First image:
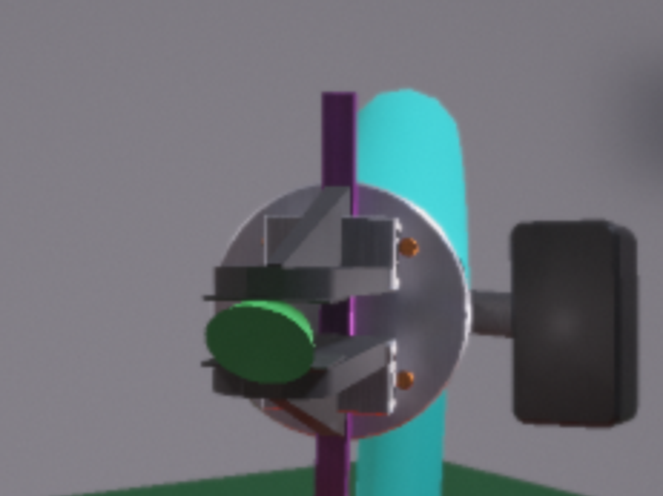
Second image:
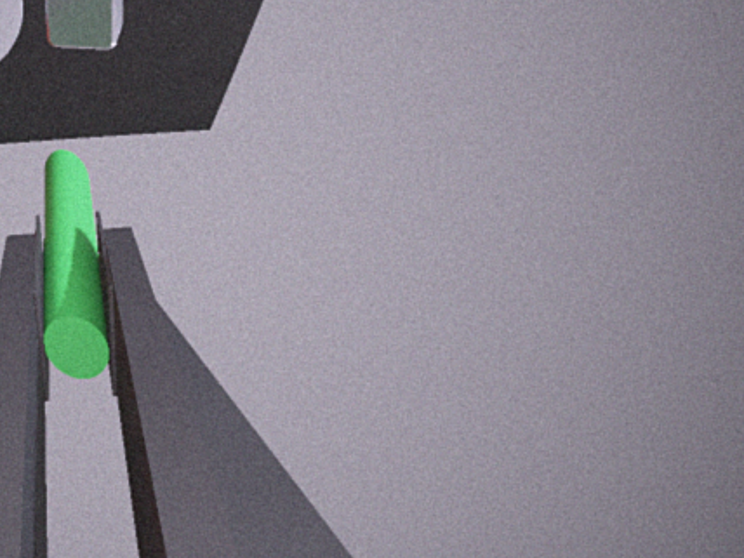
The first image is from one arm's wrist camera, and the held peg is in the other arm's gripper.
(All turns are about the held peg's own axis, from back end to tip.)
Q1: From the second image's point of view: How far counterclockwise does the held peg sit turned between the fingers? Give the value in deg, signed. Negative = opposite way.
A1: 15
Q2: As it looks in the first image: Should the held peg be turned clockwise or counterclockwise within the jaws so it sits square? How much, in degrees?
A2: 15° counterclockwise
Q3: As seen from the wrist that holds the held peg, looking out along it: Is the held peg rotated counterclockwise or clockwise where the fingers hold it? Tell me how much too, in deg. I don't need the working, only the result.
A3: 15° counterclockwise
